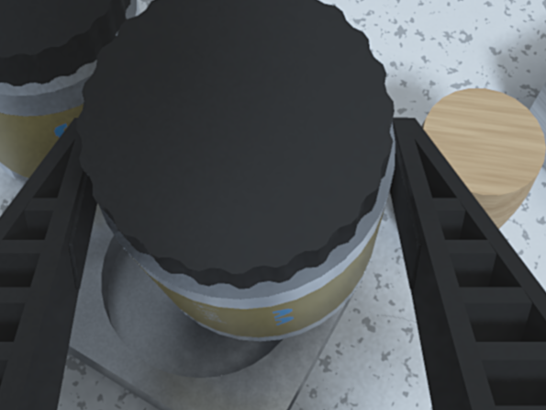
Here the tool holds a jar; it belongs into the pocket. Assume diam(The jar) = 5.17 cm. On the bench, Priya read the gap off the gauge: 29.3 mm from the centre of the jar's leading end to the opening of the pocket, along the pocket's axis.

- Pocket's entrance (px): [203, 274]
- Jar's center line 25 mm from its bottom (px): [253, 196]
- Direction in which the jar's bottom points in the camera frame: [0.08, 0.34, 0.94]
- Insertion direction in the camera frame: [0.00, 0.47, 0.88]
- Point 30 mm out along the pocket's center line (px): [197, 230]
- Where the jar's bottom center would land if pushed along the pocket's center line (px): [258, 271]
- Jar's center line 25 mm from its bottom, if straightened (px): [262, 180]
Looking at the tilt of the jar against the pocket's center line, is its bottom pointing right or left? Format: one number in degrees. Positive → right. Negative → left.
5
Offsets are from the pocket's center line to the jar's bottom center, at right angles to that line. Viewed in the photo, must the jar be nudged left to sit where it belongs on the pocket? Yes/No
Yes
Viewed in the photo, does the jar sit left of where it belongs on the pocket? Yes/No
No
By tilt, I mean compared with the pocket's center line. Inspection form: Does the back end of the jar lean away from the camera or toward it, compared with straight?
The back end leans 8° toward the camera.
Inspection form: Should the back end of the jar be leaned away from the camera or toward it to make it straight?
The back end should be leaned 8° away from the camera.
